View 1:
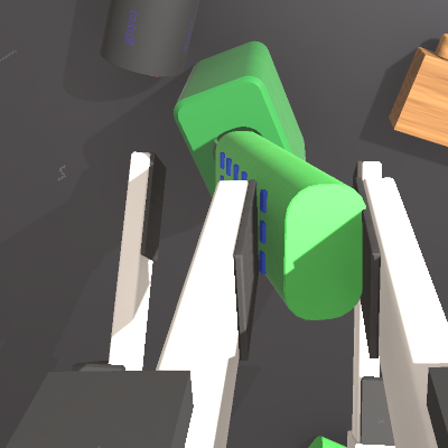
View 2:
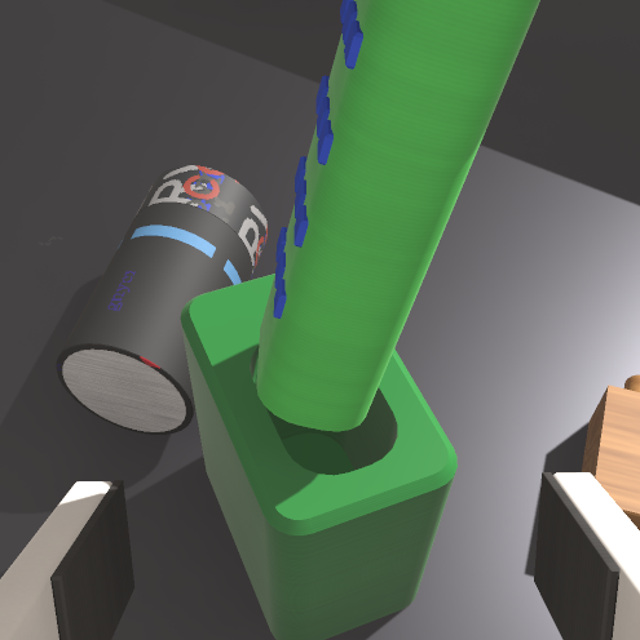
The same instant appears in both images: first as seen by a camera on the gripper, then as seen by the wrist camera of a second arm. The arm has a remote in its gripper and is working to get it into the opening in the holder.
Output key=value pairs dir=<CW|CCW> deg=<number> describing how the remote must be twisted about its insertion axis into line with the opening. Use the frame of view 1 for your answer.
dir=CCW deg=24
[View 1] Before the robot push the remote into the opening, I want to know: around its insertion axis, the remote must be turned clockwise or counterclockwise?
Counterclockwise
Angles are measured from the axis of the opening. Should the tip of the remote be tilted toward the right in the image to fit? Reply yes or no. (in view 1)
yes
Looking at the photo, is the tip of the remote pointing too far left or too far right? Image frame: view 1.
It's pointing too far left.
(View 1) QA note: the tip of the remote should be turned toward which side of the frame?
Right
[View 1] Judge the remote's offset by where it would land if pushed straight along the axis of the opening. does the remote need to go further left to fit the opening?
no
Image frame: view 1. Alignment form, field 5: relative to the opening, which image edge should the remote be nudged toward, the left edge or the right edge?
Right edge
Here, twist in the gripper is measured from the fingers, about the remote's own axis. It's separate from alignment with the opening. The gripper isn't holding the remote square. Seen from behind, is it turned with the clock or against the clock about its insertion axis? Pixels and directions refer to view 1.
It's turned with the clock.
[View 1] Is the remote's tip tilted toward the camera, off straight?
No.
